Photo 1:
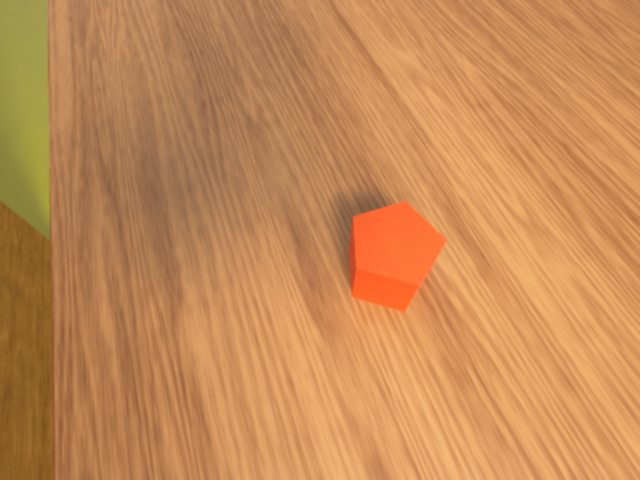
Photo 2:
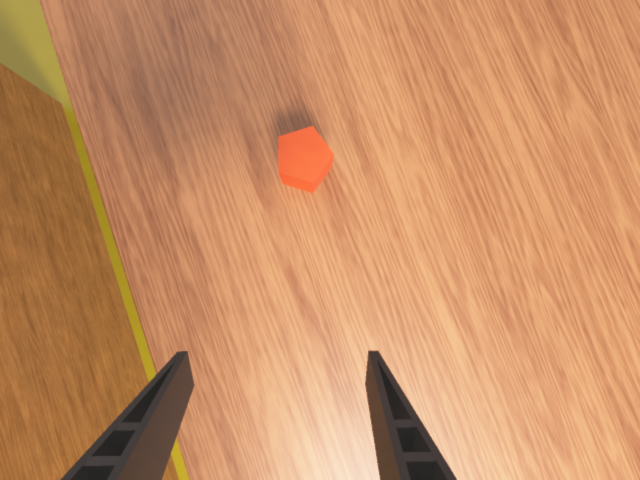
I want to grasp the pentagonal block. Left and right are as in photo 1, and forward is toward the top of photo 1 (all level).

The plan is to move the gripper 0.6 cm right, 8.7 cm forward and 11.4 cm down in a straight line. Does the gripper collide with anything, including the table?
No.
